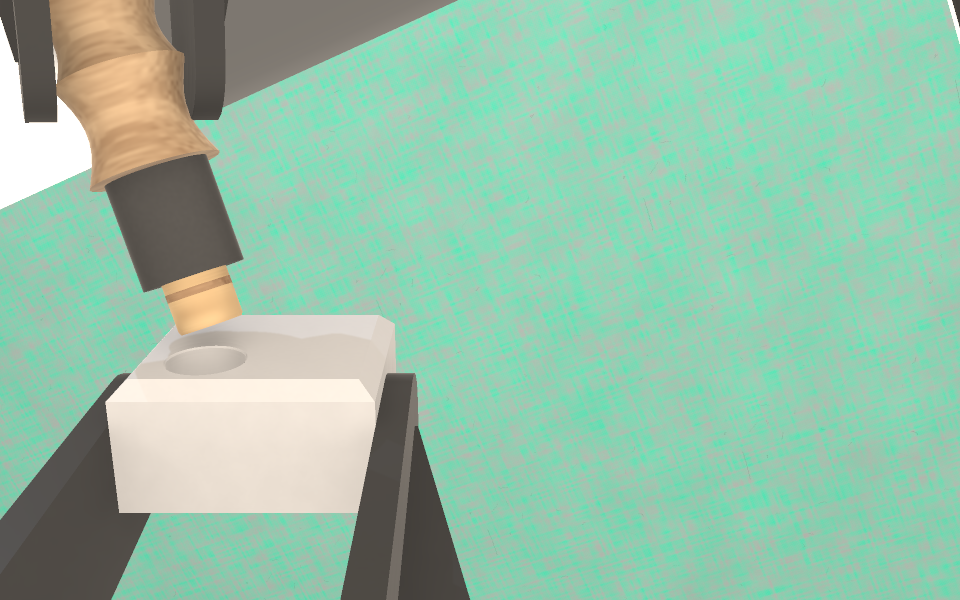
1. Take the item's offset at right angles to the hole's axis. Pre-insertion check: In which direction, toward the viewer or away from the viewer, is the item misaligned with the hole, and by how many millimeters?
Away from the viewer, 8.3 mm

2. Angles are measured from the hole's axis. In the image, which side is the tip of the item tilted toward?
Right

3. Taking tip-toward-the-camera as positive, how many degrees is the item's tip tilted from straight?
17.1 degrees

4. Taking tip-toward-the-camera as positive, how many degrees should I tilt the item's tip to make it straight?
-17.1 degrees

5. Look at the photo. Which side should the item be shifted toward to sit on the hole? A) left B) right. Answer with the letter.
A
